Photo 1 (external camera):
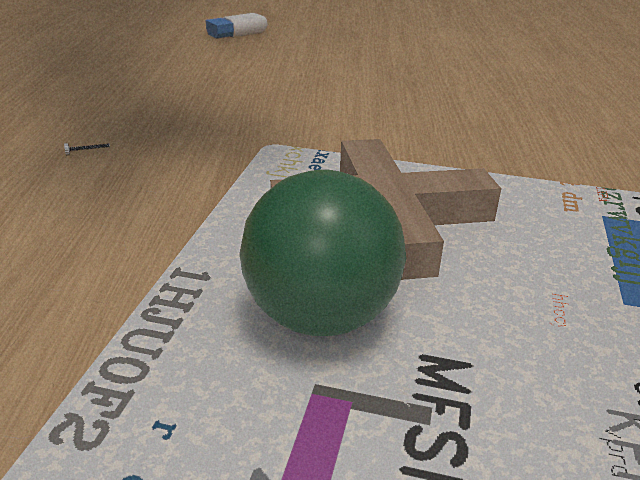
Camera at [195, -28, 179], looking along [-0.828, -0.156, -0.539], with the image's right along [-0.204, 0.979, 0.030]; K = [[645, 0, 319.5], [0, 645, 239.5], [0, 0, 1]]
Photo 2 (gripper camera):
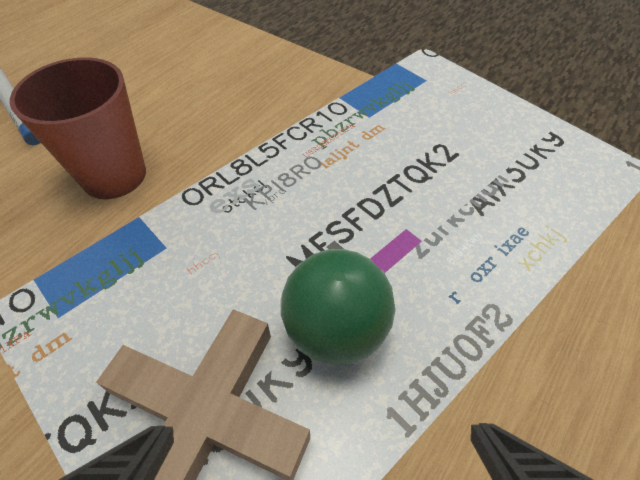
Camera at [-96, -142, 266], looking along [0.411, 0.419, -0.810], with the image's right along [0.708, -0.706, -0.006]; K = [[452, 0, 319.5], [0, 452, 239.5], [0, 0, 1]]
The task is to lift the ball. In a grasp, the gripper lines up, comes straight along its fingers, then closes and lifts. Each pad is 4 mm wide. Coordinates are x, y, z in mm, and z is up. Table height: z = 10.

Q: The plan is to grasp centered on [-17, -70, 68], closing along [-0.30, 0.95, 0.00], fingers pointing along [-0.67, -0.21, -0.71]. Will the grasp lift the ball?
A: No
